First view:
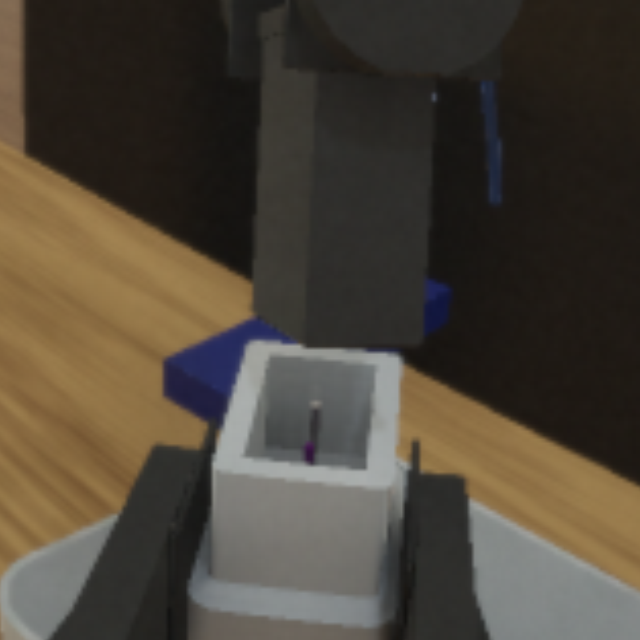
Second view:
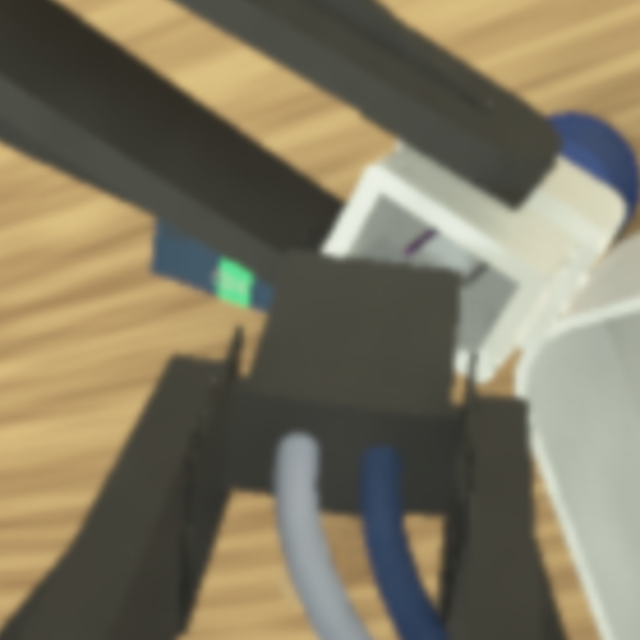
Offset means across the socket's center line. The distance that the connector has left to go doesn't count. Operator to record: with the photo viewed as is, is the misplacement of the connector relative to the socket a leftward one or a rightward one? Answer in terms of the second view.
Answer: Leftward
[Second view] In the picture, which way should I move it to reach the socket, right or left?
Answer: right
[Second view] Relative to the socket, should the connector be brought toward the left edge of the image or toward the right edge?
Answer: It should be brought toward the right edge.
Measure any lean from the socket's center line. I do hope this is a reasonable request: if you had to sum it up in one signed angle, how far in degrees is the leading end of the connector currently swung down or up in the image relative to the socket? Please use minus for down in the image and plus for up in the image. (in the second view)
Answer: +7°
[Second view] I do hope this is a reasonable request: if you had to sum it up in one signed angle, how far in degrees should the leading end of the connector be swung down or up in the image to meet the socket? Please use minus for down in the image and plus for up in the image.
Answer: -7°
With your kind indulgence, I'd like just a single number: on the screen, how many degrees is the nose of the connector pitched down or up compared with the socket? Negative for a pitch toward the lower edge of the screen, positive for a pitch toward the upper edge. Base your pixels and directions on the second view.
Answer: +7°
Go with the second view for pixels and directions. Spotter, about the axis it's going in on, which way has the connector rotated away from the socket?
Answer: Counterclockwise
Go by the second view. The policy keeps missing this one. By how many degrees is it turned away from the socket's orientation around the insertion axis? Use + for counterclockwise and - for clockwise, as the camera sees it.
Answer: 20°
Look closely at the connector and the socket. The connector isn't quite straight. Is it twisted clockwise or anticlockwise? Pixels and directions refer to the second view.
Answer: anticlockwise
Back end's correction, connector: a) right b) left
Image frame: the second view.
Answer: b
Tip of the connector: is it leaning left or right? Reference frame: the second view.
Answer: Left.
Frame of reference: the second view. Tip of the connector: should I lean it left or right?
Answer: Right.
